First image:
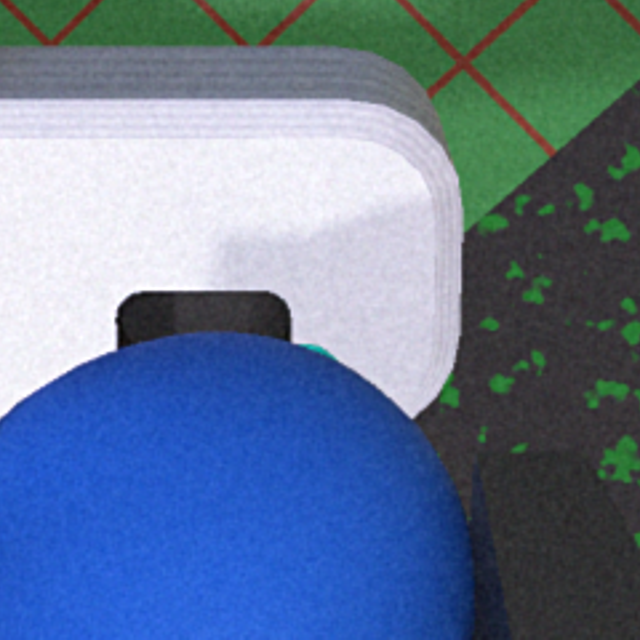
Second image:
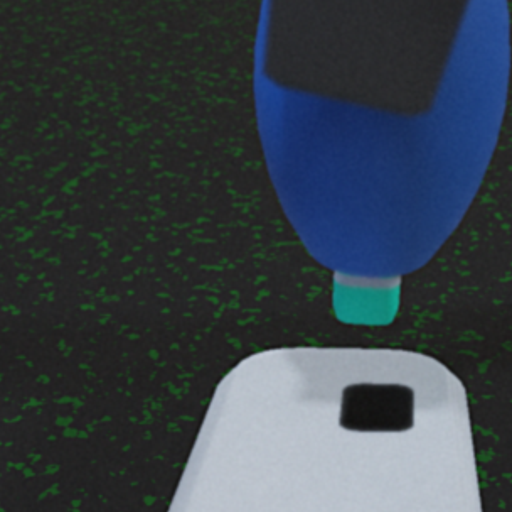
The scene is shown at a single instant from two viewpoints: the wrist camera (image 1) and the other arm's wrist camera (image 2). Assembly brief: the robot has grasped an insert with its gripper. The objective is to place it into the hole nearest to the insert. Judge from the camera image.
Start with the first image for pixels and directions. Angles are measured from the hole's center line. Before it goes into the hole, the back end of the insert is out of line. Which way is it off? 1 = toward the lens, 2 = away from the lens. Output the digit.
2
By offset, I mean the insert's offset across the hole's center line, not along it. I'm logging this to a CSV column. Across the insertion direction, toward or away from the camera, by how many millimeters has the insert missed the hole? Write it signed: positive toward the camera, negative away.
1.4
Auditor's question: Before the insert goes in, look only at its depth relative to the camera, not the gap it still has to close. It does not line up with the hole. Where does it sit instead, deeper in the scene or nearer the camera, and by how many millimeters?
Nearer the camera, 1.4 mm
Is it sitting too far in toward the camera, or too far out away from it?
Too far in toward the camera
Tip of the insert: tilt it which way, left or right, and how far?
9° to the left
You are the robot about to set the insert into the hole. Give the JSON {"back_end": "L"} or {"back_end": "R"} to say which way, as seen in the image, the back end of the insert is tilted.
{"back_end": "L"}
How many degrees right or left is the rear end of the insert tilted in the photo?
9° left.
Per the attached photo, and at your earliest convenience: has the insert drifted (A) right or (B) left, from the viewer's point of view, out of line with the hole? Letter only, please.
A
